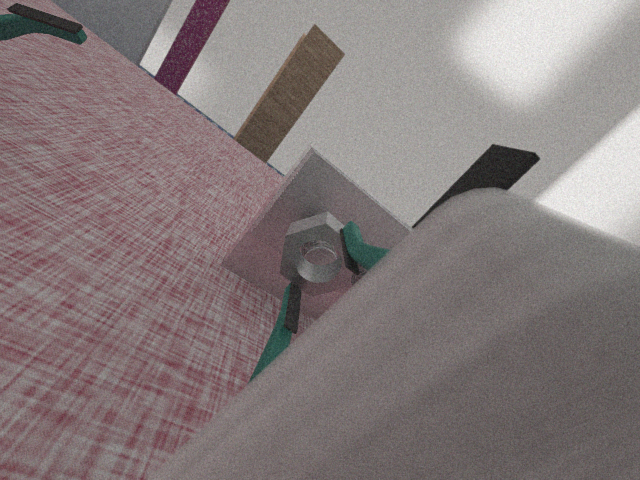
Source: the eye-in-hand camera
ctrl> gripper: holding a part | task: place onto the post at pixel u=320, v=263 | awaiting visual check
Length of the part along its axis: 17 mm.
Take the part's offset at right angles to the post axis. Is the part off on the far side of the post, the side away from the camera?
No
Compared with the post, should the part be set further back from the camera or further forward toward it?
Further back
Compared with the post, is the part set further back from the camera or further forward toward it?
Further forward
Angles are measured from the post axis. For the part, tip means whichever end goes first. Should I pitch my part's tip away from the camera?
No.
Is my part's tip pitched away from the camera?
Yes.
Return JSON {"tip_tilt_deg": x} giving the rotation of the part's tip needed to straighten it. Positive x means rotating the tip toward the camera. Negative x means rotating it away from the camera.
{"tip_tilt_deg": 5}
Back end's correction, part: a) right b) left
a
